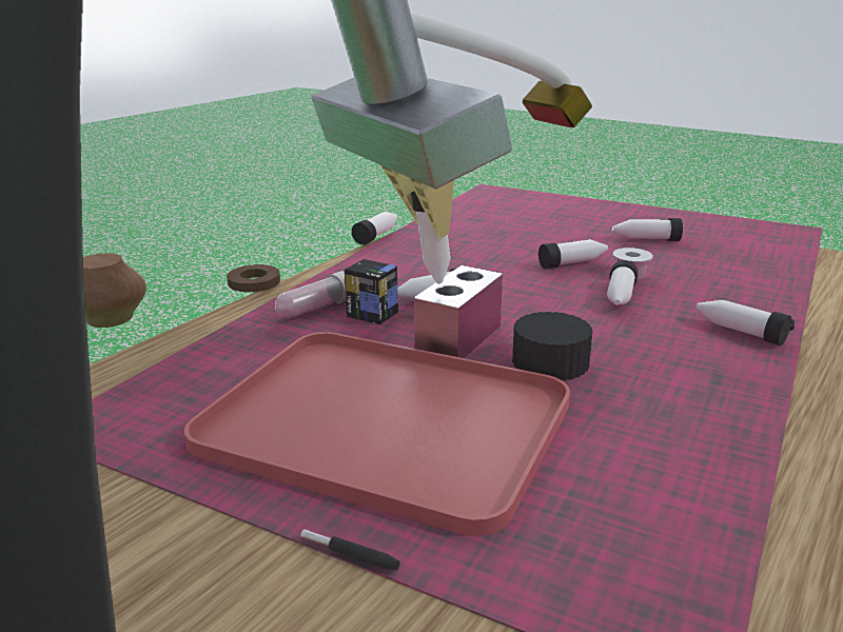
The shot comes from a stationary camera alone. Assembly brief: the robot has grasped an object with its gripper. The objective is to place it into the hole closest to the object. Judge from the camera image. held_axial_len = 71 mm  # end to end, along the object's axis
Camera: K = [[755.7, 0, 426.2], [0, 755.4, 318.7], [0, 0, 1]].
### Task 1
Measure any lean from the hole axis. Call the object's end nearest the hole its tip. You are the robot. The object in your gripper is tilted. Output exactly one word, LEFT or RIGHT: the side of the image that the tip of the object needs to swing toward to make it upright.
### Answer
LEFT

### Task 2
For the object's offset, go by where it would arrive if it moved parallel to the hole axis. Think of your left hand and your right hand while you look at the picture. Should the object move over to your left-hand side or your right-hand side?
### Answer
It should move over to the right-hand side.

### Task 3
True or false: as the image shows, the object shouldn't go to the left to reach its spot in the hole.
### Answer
True

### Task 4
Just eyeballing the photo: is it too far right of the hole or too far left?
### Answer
It's too far left.
